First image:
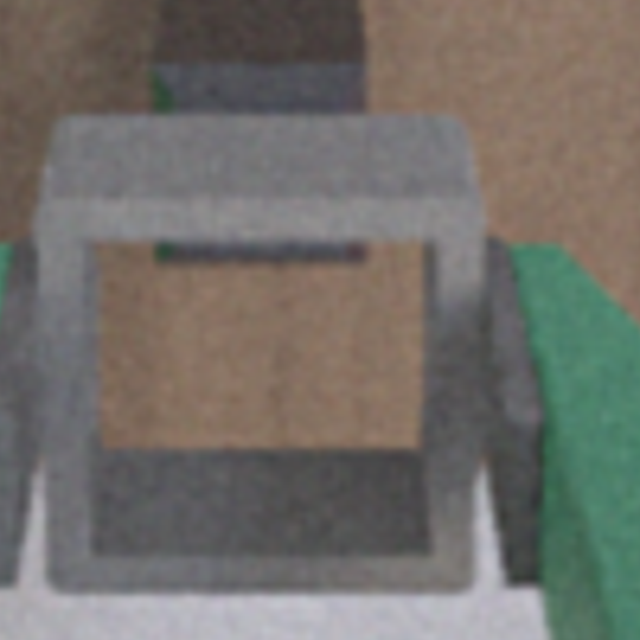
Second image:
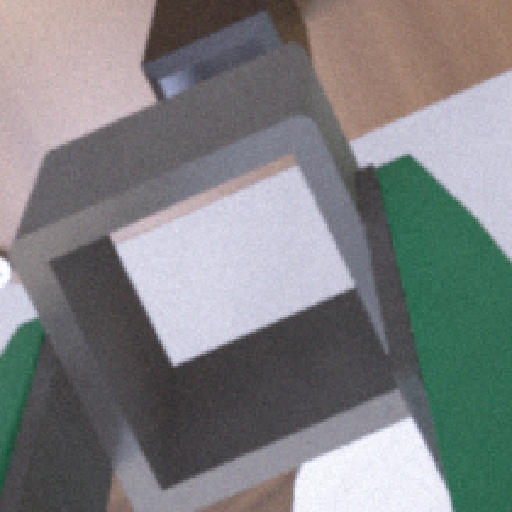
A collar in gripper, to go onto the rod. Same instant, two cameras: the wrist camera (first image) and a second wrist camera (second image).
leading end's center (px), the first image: (260, 303)
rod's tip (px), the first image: (260, 174)
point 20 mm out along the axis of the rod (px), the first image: (260, 278)
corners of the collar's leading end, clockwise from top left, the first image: (53, 113), (467, 113), (458, 485), (62, 485)
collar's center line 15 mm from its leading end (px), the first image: (260, 400)
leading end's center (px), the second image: (228, 221)
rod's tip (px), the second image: (231, 106)
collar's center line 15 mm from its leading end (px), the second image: (226, 323)
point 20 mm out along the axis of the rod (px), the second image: (229, 197)
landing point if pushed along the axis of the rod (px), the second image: (231, 106)
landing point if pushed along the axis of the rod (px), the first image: (260, 174)

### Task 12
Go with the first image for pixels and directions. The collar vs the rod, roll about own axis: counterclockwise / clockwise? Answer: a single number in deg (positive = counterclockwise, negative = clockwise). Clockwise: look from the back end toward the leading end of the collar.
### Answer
0

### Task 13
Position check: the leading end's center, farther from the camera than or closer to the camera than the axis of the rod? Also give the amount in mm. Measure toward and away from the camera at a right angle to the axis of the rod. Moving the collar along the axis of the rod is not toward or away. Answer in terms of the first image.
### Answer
0.0 mm

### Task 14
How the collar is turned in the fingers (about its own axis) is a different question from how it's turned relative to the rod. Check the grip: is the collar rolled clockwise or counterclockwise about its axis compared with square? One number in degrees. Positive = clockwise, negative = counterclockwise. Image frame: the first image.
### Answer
0
